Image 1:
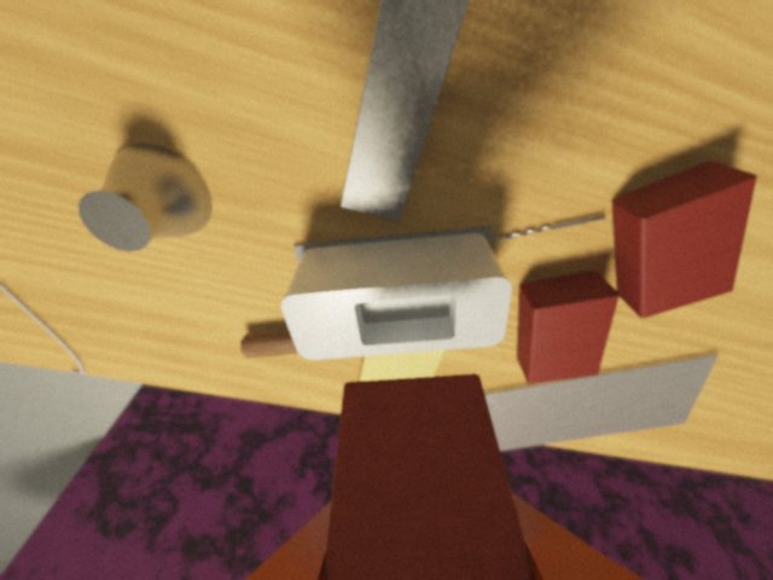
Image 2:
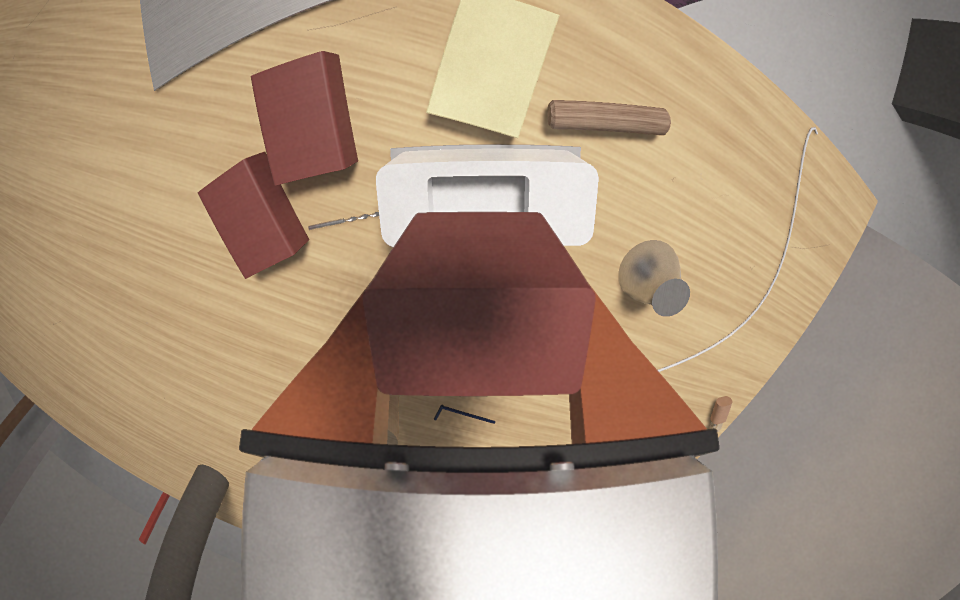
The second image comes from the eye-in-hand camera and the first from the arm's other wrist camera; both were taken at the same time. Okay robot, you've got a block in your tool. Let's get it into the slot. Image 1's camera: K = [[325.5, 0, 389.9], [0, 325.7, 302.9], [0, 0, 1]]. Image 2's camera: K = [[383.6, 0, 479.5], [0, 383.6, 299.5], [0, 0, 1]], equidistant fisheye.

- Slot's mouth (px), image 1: [406, 321]
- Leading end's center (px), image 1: [412, 399]
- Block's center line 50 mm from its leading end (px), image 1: [426, 574]
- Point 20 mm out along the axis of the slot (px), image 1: [408, 351]
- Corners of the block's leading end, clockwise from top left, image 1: [342, 381], [480, 372], [473, 414], [354, 421]
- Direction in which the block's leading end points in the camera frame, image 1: [-0.02, -0.66, 0.75]
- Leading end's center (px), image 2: [478, 247]
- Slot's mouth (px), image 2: [478, 204]
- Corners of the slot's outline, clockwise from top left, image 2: [426, 177], [529, 175], [527, 231], [430, 232]
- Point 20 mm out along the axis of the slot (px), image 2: [478, 216]
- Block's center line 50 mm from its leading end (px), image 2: [479, 309]
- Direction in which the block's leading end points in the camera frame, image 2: [0.00, -0.44, 0.90]
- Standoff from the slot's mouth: 47.4 mm
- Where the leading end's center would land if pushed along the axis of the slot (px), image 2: [478, 210]
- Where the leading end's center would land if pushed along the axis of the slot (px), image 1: [405, 317]
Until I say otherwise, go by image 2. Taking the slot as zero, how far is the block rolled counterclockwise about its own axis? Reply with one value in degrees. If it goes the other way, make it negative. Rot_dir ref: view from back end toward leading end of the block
-1
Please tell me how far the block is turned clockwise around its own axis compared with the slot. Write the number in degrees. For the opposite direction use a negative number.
1
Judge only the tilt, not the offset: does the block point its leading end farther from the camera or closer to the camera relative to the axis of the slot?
Farther
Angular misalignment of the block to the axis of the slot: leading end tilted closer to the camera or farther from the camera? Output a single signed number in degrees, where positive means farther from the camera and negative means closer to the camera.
4
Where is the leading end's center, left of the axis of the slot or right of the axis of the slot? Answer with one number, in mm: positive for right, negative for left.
0.1
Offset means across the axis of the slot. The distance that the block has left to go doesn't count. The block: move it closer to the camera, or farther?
Closer
